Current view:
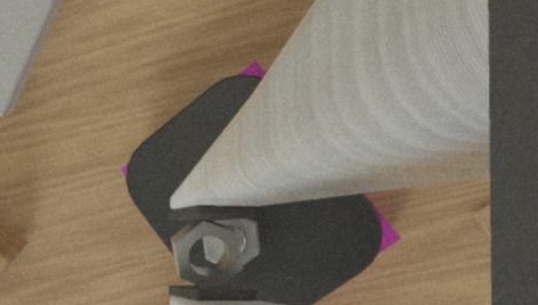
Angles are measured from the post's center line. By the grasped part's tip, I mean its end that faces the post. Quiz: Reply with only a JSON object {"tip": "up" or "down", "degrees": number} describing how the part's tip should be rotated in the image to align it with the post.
{"tip": "down", "degrees": 6.0}
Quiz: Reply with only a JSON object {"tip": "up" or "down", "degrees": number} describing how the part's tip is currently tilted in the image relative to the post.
{"tip": "up", "degrees": 6.0}
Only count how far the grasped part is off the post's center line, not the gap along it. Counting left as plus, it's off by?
2.6 mm
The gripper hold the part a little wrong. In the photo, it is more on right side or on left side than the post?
Left side
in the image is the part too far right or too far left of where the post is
too far left
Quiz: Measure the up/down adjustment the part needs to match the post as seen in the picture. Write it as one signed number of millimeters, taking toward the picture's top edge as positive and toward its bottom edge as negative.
-0.8 mm
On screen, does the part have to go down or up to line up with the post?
Down
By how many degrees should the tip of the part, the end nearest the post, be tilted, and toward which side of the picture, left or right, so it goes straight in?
17.2° to the right
